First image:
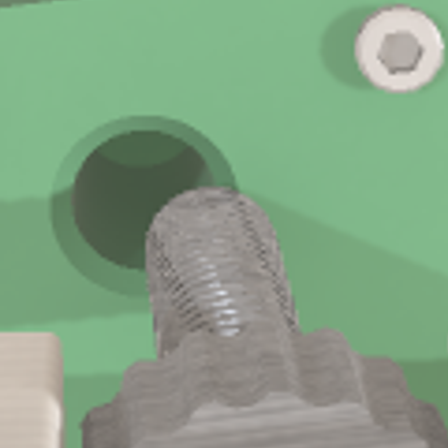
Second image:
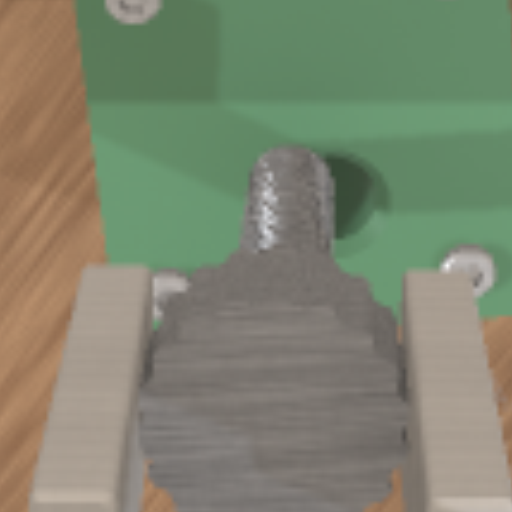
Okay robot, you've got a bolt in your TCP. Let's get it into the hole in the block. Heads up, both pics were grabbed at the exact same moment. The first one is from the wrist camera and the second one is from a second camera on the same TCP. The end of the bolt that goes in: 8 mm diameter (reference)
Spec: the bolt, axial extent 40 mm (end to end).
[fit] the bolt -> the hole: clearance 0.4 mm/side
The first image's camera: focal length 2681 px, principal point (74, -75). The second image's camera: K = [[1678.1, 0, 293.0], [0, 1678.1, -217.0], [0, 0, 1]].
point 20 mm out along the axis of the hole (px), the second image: (336, 324)
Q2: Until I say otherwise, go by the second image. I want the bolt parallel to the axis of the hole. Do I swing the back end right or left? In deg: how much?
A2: right, 2°
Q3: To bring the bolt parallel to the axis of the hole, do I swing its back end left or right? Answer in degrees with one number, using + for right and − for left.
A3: +2
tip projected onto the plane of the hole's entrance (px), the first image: (209, 243)
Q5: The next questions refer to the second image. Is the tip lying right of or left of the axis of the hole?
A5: left
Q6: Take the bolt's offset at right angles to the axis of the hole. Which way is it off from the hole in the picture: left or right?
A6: Left
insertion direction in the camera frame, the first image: [0.01, -0.20, 0.98]
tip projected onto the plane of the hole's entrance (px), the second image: (290, 181)
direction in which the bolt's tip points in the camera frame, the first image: [-0.02, -0.26, 0.96]
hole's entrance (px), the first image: (144, 206)
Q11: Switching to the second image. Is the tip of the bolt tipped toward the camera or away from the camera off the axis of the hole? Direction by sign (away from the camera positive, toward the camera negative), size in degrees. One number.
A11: +4
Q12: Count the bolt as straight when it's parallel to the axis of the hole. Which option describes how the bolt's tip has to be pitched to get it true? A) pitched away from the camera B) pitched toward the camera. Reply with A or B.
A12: B
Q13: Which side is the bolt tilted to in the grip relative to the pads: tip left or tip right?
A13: right
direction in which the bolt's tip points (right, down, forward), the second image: [0.03, -0.18, 0.98]
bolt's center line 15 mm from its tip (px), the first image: (230, 351)
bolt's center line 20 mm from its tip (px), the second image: (283, 285)
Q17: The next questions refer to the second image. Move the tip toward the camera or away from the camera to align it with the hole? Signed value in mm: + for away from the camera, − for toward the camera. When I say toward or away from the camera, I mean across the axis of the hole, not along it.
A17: +3
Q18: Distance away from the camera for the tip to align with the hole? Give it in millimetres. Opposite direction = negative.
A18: +3
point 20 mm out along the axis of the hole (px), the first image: (150, 323)
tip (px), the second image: (290, 183)
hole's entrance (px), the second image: (330, 205)
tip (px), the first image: (210, 246)
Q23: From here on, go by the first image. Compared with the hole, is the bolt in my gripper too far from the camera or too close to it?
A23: It's too far from the camera.
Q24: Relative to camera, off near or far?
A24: Far
